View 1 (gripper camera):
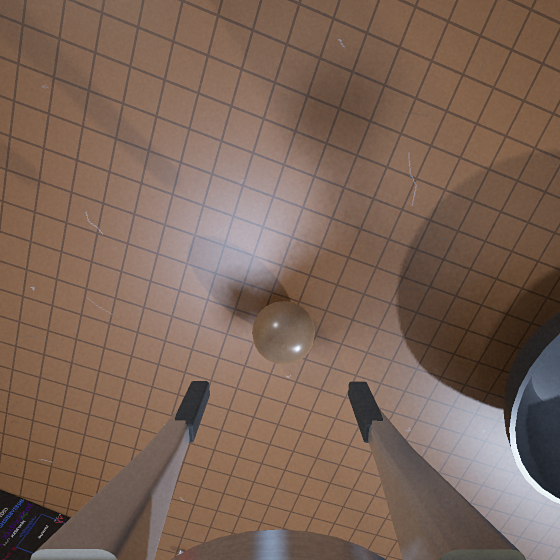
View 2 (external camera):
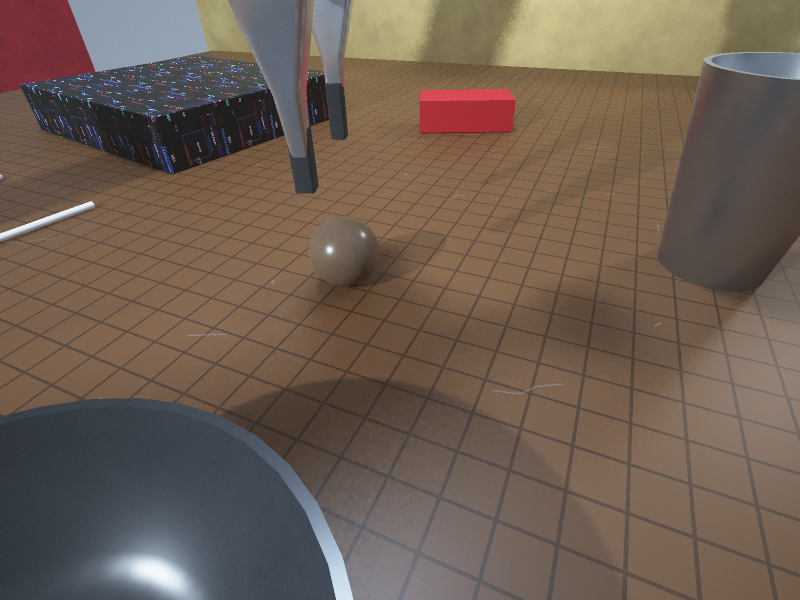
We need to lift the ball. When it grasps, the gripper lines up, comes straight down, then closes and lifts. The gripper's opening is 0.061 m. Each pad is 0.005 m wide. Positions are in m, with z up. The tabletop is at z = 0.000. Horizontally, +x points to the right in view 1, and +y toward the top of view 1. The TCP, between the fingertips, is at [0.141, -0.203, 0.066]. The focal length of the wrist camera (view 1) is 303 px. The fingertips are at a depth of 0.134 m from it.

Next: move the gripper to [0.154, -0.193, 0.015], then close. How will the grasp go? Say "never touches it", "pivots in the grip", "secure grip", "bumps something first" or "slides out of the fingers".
secure grip

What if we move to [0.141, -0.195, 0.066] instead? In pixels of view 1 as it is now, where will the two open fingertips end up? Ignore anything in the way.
[208, 372] and [349, 372]

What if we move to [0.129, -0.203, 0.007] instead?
[211, 331] and [308, 331]
